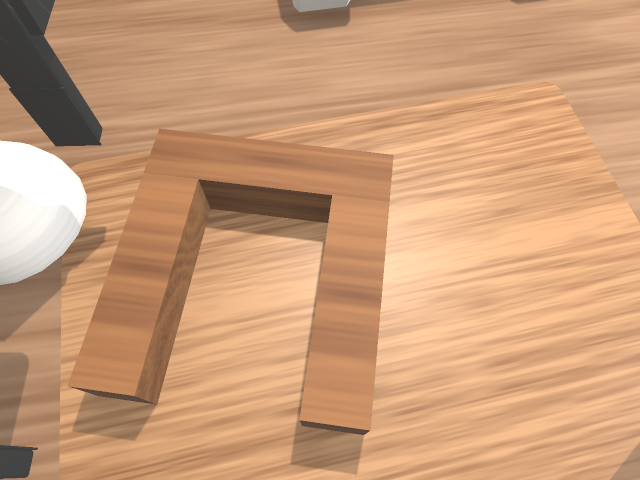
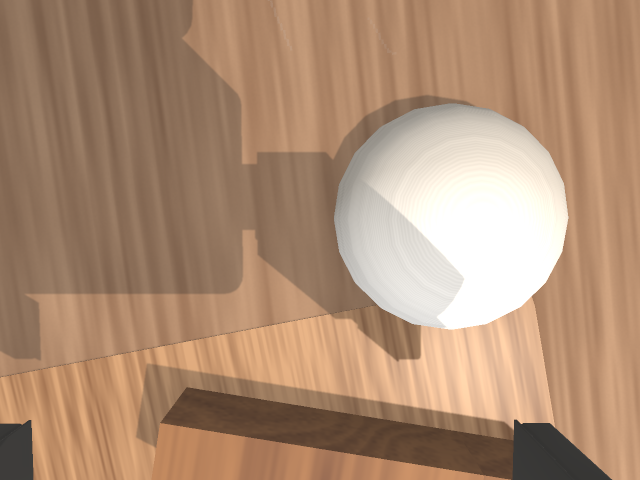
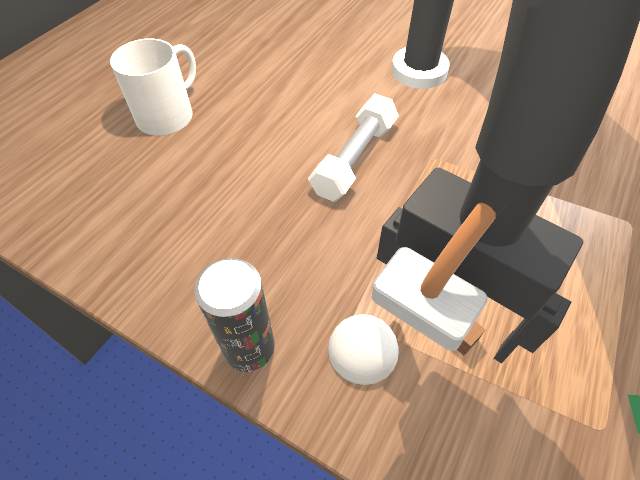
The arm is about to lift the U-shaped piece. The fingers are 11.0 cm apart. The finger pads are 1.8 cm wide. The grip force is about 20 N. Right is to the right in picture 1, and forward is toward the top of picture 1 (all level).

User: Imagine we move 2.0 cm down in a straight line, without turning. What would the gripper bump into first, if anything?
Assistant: Nothing
